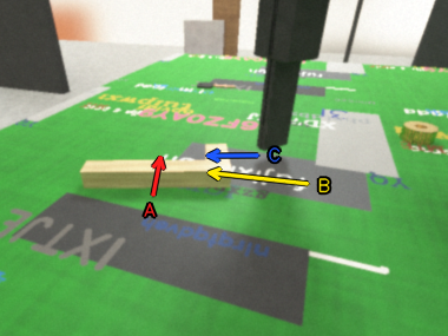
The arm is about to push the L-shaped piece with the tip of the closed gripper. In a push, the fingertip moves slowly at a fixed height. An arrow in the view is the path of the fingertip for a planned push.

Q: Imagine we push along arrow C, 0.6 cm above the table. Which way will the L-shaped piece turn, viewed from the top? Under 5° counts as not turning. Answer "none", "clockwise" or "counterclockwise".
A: counterclockwise
